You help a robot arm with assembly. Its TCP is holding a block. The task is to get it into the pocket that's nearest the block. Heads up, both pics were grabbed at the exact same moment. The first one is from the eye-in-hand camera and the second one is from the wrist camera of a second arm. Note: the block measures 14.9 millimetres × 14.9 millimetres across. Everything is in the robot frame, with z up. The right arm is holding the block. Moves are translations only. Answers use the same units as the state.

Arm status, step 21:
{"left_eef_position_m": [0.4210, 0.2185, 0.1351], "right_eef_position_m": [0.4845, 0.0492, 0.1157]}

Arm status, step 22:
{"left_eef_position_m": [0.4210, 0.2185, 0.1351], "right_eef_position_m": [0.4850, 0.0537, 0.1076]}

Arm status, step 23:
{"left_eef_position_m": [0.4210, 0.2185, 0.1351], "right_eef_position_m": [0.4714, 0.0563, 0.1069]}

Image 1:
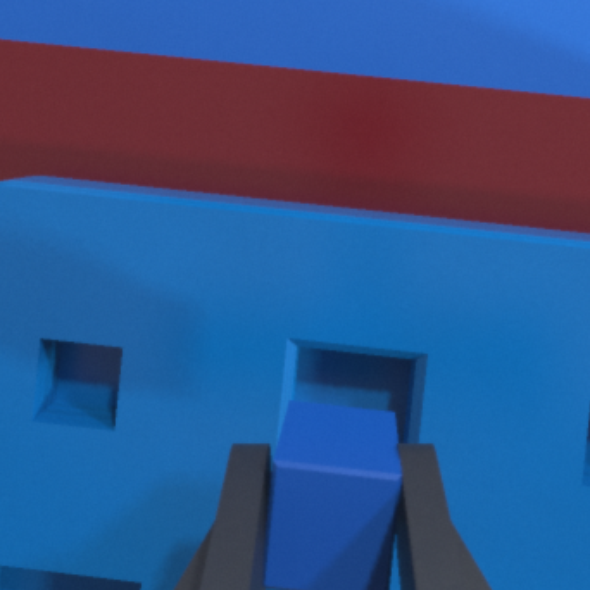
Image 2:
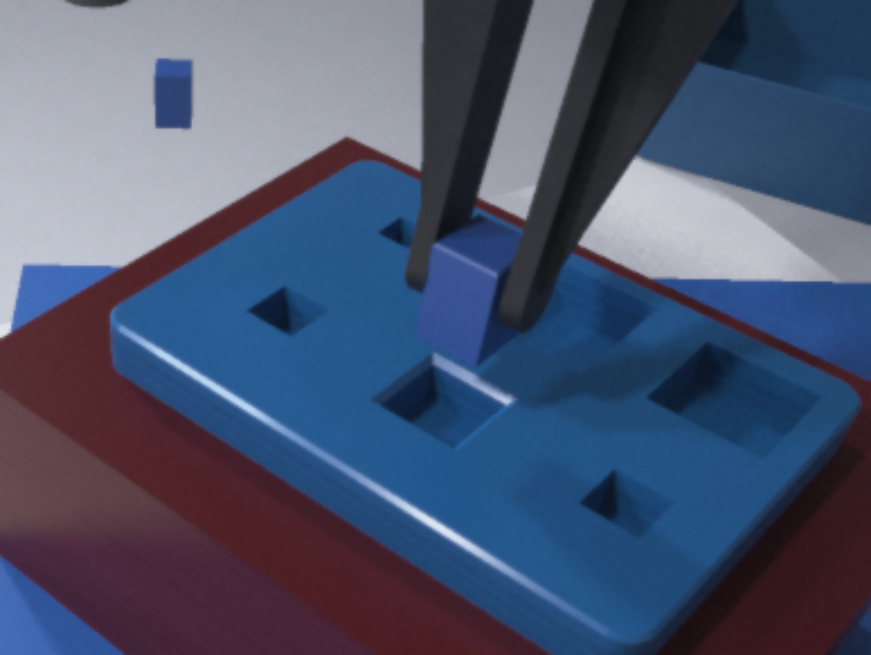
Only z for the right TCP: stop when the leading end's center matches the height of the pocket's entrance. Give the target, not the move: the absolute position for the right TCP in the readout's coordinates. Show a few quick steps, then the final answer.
Now at [0.4714, 0.0563, 0.1069]
Move by [0.0000, 0.0000, -0.0174]
x: 0.4714 + 0.0000 = 0.4714
y: 0.0563 + 0.0000 = 0.0563
z: 0.1069 - 0.0174 = 0.0895
Answer: [0.4714, 0.0563, 0.0895]
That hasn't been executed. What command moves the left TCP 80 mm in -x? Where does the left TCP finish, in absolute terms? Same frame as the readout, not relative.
[0.3410, 0.2185, 0.1351]
